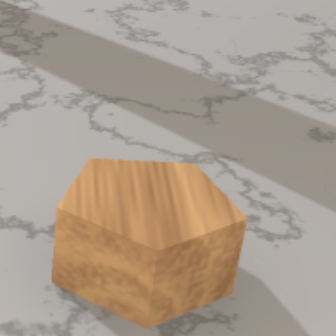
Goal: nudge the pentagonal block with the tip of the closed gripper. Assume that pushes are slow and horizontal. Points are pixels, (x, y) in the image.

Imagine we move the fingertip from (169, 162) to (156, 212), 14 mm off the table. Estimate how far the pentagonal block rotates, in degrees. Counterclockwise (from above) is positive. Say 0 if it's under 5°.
0
